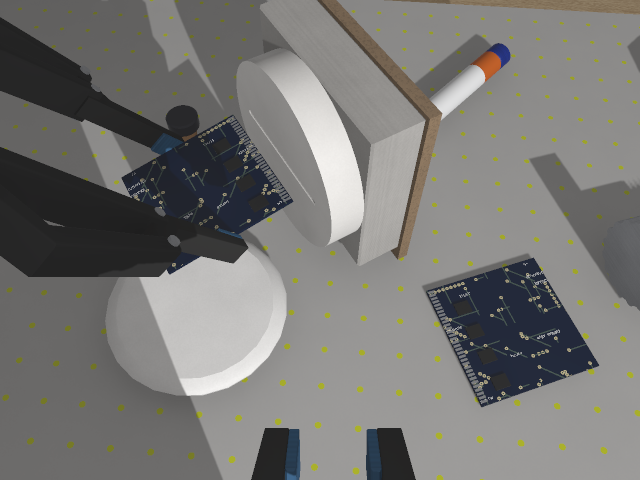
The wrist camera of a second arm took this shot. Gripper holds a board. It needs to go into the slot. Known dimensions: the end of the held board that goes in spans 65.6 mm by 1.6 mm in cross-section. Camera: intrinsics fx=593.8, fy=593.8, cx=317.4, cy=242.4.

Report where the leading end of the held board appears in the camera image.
(261, 155)

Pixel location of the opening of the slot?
(280, 155)

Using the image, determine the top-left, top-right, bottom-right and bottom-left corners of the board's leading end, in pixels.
(234, 115), (291, 198), (292, 200), (235, 117)

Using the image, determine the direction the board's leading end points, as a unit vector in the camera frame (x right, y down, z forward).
[0.85, -0.51, 0.11]

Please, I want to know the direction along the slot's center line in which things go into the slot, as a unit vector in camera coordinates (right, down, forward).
[0.87, -0.43, 0.26]

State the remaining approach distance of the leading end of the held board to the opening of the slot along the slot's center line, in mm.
7.5 mm

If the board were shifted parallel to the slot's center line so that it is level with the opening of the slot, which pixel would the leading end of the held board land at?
(275, 149)

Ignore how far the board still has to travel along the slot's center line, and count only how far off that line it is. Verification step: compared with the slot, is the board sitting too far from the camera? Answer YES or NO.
YES

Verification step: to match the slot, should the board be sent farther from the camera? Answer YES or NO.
NO

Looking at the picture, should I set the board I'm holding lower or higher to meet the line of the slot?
lower

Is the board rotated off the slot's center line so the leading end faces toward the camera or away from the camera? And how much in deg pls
Toward, 8°

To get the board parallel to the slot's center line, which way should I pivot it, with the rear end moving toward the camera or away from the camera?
Toward

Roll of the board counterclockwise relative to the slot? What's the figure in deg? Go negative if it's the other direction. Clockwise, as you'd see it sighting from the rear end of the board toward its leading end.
4

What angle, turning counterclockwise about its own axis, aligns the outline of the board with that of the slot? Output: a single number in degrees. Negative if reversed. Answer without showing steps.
-4

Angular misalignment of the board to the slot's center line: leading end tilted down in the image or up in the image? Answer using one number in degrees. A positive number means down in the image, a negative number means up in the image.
-6

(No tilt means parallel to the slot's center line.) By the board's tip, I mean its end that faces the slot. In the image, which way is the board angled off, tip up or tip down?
Tip up
